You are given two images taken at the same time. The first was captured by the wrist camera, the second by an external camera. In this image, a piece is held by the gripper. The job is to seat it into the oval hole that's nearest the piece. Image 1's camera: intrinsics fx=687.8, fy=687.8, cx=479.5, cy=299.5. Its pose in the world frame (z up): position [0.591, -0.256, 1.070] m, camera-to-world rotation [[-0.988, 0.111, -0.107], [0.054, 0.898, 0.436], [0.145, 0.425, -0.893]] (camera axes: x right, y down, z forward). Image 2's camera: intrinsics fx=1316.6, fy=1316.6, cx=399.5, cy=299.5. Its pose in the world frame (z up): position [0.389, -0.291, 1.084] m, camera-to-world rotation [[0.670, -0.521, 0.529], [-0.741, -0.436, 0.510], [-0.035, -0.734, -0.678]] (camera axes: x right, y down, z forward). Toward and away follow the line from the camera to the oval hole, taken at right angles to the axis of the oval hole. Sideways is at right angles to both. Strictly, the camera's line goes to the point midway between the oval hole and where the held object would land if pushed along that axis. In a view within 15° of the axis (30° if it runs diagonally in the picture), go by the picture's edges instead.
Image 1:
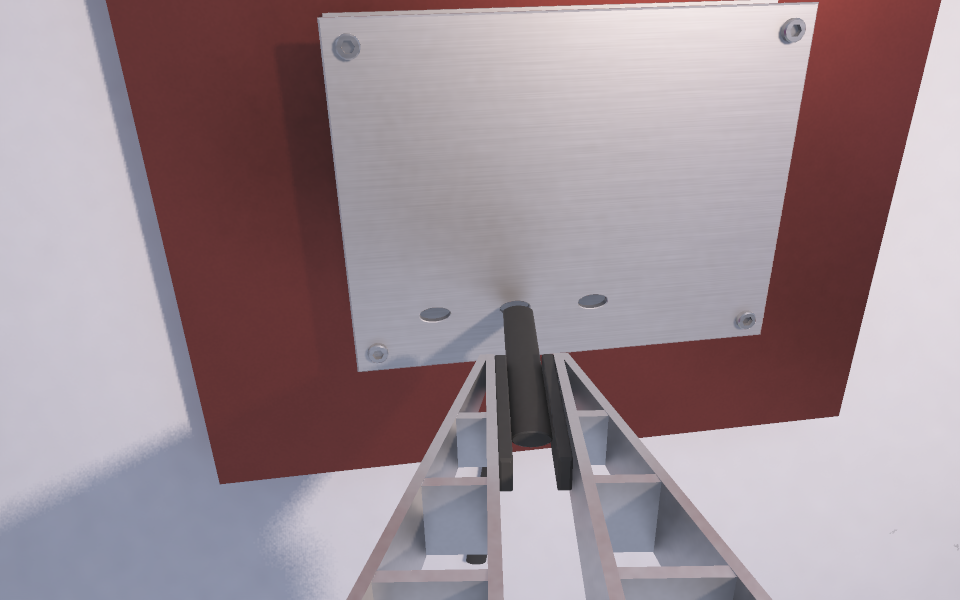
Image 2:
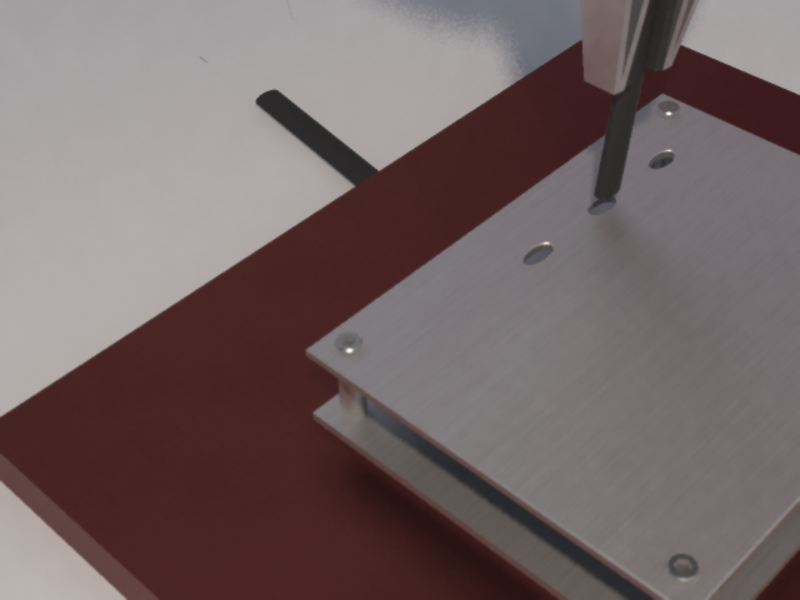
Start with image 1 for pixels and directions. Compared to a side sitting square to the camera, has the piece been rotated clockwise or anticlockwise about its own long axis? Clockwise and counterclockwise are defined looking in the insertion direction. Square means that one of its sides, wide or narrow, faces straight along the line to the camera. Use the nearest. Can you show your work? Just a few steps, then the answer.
Across its tip, its midline runs from [503, 311] to [532, 311]
Square to the camera, that would run from [503, 313] to [532, 310]
So it's rolled about 6° clockwise
=> clockwise
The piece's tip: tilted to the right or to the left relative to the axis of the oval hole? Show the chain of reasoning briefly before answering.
Tip at [517, 311]
50 mm back along its center line: [531, 435]
If it were straight, that would be at [572, 435]
The difference has a component of 37.3 px to the left
At about 5.63 px/mm, that's 37.3 / 5.63 = 6.6 mm
Its back end leans asin(6.6 / 50) = 8° that way, so its tip points to the right
=> right
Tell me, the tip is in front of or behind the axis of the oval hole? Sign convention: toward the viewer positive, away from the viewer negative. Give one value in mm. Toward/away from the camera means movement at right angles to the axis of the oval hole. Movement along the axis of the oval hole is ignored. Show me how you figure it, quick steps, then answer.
Image 1: tip at [517, 311], oval hole at [515, 308]
Image 2: tip at [607, 192], oval hole at [602, 204]
Let g be the gap along the axis, d the offset away from image 1's camera, and s the offset to the right in image 1
s ≈ 0.3 mm
In image 1 it looks 1.0 mm out along the axis: 0.48 g + 0.88 d = 1.0
In image 2 it looks 2.5 mm out along the axis: 0.78 g + 0.14 d - 0.6 s = 2.5
Solving: g = 3.6 mm, d = -0.8 mm
=> 0.8
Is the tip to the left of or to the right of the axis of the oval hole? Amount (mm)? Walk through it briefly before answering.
Tip at [517, 311], oval hole at [515, 308]
Gap along the axis ≈ 3.6 mm
Pushed straight in, it lands at [515, 305]
Its miss has a component of 1.2 px to the right
Scale that way ≈ 4.04 px/mm
Offset = 1.2 / 4.04 = 0.3 mm
=> right, 0.3 mm
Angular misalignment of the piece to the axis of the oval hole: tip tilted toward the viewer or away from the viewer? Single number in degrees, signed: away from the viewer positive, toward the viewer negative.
4
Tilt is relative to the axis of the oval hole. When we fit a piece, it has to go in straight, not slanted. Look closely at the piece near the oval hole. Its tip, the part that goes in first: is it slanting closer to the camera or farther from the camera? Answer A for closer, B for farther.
B
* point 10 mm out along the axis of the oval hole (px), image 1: [523, 326]
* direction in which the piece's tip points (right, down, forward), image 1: [0.00, -0.42, 0.91]
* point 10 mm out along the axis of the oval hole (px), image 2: [606, 164]
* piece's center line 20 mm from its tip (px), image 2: [625, 101]
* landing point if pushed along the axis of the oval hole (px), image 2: [605, 206]
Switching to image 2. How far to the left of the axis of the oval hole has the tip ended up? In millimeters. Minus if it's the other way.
-0.7
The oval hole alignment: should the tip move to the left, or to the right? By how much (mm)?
left, 0.7 mm
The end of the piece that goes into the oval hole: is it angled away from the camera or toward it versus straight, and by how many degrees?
Toward the camera, 7°
